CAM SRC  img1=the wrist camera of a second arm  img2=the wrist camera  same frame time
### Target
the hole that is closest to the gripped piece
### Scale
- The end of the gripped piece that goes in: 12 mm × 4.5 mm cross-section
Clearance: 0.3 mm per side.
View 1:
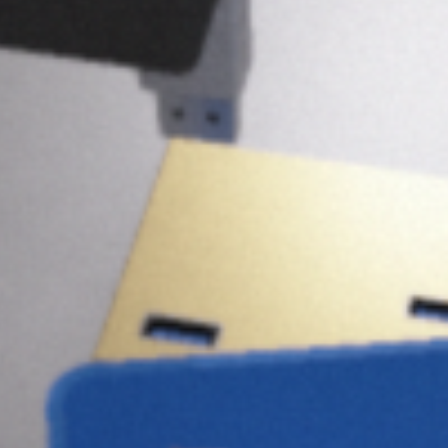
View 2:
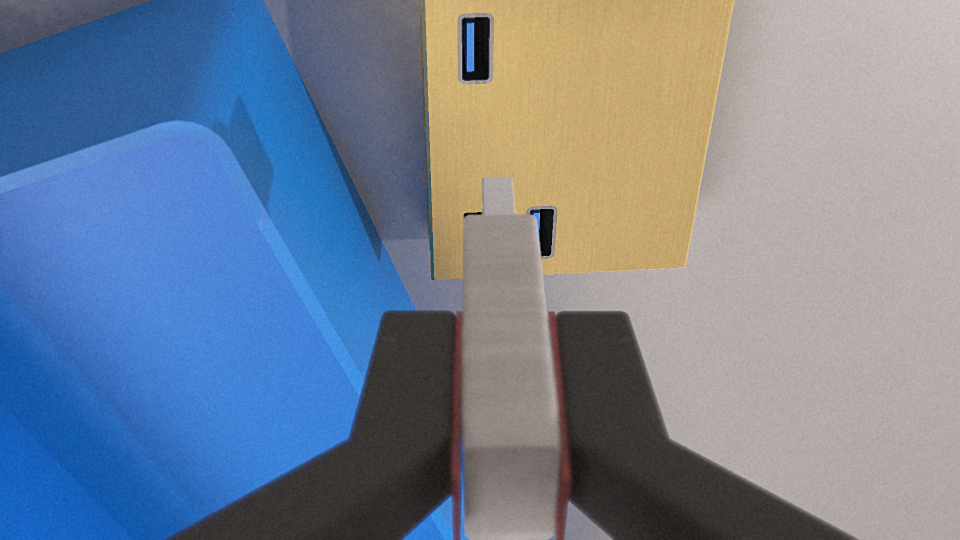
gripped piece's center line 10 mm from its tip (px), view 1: (197, 84)
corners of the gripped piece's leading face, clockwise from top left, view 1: (165, 117), (242, 126), (236, 147), (158, 137)
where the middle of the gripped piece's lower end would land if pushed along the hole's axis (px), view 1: (202, 336)

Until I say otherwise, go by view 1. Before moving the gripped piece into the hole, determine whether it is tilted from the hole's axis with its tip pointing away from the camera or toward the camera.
away

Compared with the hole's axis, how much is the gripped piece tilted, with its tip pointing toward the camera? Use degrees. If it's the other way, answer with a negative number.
-3

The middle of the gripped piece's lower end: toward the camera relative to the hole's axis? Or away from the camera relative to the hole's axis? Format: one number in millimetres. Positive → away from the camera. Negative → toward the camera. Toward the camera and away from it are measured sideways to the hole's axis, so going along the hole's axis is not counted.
-1.3

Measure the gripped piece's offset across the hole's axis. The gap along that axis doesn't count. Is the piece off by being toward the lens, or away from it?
Toward the lens, 1.3 mm.

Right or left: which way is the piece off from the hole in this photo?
It's off to the right.

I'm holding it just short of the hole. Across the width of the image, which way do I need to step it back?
To the left.
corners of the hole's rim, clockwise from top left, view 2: (461, 17), (489, 16), (489, 79), (462, 80)
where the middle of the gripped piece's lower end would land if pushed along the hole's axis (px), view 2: (473, 68)
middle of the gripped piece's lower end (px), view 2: (496, 210)
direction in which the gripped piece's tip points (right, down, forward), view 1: [0.01, 0.65, 0.76]
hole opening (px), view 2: (475, 49)
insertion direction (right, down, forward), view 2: [-0.08, -0.63, 0.77]
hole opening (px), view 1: (180, 330)

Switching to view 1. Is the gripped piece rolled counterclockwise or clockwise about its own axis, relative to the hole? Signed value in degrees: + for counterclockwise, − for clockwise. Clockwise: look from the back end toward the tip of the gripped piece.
0
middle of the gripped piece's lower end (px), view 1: (200, 132)
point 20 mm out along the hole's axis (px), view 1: (179, 246)
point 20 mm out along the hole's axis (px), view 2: (485, 103)
